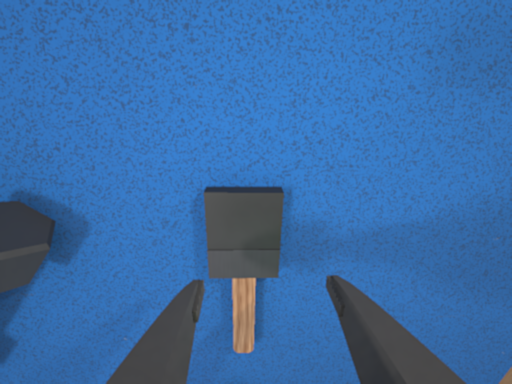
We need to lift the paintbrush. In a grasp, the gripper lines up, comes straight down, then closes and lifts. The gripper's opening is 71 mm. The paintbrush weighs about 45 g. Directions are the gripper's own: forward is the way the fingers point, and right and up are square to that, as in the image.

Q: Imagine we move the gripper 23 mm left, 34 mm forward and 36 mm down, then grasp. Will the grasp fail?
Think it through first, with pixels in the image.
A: Open fingertips: (185, 289) and (278, 286)
Their height above the table: 16 mm
Way in: clear.
Between the pads: nothing. They close 4 mm short of it.
Answer: Yes

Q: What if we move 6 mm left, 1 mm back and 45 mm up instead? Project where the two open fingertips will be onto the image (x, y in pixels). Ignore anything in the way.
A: (184, 217) and (324, 214)

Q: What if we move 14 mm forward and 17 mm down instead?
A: (210, 289) and (316, 285)
